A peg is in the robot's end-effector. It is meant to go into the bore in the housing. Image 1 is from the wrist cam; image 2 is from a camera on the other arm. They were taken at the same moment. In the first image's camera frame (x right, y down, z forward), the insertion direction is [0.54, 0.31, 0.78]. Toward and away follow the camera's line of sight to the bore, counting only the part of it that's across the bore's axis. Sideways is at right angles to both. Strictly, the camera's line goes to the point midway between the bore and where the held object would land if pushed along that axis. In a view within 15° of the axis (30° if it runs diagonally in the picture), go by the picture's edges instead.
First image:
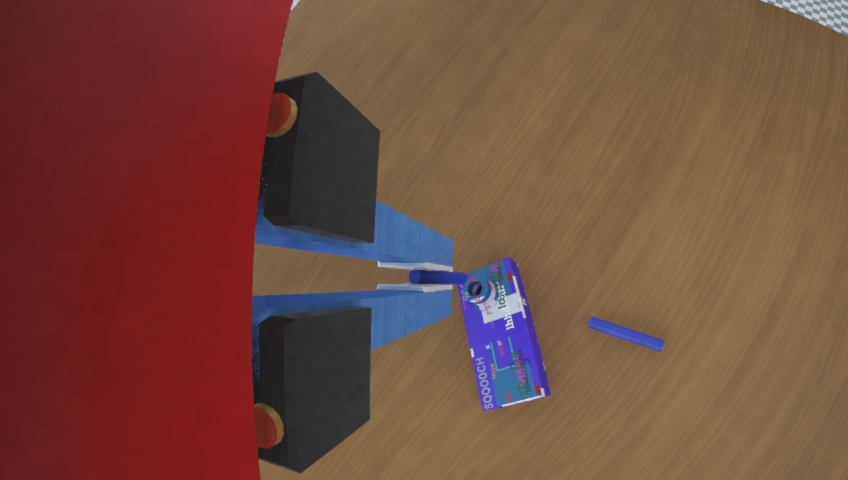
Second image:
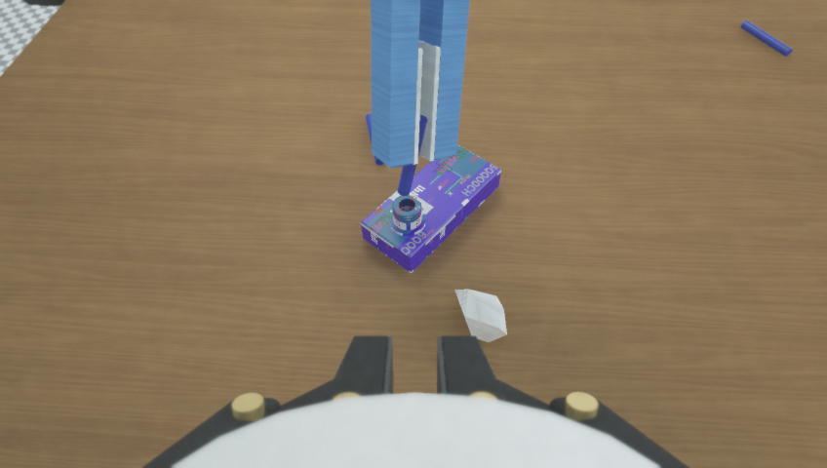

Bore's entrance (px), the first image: (474, 288)
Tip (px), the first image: (461, 278)
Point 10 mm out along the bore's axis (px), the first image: (465, 283)
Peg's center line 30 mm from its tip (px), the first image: (424, 277)
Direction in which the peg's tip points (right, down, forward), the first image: [0.55, 0.08, 0.83]
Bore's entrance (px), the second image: (406, 204)
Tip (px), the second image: (403, 191)
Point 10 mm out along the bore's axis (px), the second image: (406, 189)
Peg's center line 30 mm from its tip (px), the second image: (417, 134)
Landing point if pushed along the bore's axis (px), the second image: (404, 208)
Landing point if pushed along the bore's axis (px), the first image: (472, 284)

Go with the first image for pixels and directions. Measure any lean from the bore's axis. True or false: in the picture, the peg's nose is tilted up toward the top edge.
True

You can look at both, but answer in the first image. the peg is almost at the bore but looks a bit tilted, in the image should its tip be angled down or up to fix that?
its tip should be angled down.

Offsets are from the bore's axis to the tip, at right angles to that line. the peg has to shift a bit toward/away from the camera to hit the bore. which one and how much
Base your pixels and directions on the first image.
toward, 2.3 mm

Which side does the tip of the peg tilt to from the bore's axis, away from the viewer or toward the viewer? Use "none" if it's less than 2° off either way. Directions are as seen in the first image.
Away

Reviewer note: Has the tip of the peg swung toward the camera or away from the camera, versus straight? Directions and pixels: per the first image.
The tip has swung 6.4° away from the camera.
